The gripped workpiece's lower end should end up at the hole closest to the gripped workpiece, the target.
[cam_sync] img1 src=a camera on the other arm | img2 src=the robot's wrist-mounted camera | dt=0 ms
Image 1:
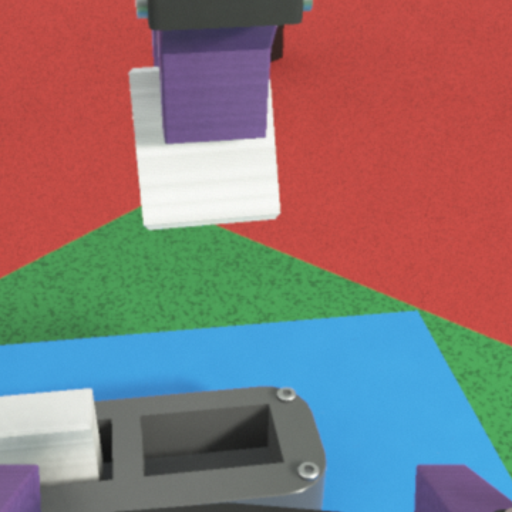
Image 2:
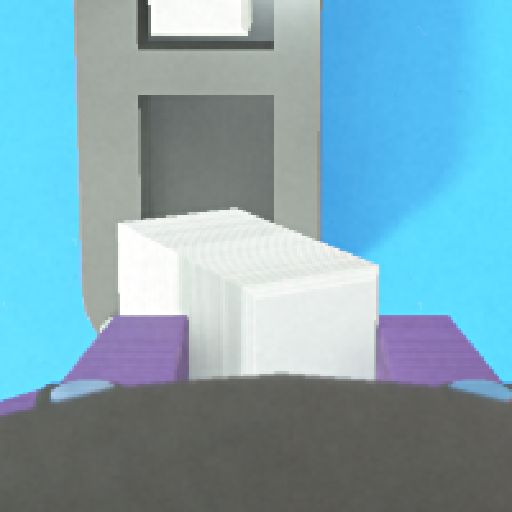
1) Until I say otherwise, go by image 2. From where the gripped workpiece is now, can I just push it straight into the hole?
Not yet. Tilt the gripped workpiece's back end 29 degrees left, pivoting on its leading end. Then push it straight in.
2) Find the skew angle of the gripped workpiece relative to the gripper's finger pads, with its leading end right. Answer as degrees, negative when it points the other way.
-29
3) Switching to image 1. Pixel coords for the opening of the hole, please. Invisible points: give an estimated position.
(209, 438)
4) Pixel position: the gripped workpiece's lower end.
(209, 224)
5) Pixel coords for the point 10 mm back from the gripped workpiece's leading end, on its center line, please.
(205, 173)
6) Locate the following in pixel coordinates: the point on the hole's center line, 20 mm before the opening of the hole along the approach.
(207, 375)
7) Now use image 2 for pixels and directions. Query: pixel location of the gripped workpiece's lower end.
(177, 331)
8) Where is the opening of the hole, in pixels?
(207, 199)
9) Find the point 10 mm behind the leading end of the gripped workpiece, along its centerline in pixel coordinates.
(218, 358)
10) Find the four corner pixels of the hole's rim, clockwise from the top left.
(138, 94), (273, 94), (273, 301), (142, 301)
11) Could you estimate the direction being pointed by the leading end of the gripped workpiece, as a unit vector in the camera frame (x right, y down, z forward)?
[-0.49, -0.13, 0.86]
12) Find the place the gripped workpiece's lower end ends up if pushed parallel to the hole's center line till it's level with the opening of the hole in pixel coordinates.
(209, 207)
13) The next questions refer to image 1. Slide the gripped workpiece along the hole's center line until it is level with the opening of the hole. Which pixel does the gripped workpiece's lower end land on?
(214, 436)
